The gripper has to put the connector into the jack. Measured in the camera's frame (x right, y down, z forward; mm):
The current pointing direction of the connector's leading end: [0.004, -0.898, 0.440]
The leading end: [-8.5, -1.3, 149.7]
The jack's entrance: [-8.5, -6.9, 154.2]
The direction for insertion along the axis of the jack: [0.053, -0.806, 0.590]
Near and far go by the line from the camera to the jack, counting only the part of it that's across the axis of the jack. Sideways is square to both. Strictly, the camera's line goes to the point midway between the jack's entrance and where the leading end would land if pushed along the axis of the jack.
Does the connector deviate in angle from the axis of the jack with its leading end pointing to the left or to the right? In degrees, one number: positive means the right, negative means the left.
-4
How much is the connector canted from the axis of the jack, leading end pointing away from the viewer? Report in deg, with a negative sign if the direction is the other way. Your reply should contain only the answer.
-10
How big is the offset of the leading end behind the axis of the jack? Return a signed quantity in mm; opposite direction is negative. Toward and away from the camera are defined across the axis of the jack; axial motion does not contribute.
-0.4
